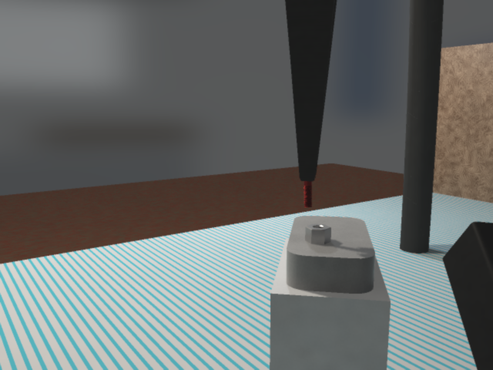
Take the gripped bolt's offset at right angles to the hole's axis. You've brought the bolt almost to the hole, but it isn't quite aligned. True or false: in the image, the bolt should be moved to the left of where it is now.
False

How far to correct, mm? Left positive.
-5 mm
